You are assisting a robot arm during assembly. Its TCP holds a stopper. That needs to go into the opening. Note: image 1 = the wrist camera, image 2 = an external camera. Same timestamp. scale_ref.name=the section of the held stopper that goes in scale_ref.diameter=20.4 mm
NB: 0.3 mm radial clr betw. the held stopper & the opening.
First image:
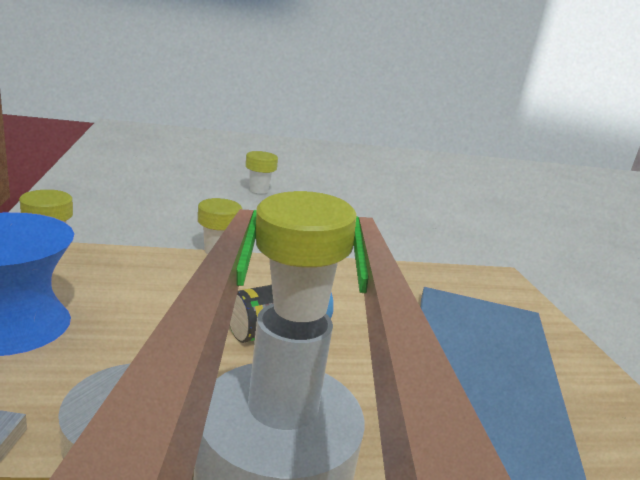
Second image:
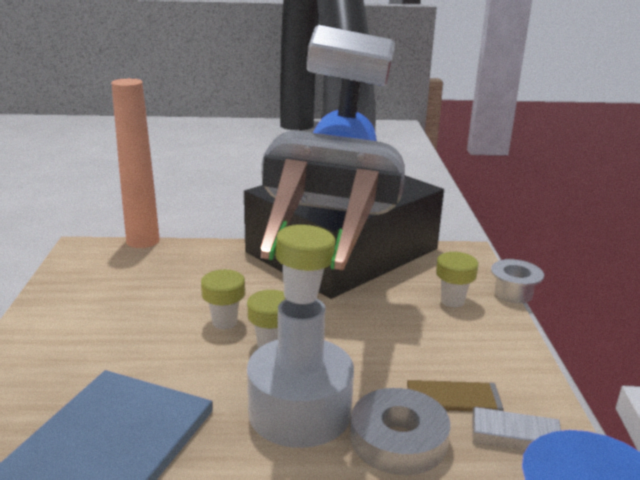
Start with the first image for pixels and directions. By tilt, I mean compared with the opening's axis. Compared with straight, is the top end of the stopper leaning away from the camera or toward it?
Toward
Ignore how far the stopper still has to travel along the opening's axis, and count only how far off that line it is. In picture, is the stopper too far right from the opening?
Yes
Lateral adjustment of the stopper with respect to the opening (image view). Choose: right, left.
Left
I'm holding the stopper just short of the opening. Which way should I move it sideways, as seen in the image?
Left.
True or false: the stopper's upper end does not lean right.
true
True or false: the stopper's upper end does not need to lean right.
false
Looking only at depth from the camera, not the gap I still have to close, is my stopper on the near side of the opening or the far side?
It's on the near side.
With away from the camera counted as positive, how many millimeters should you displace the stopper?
2 mm
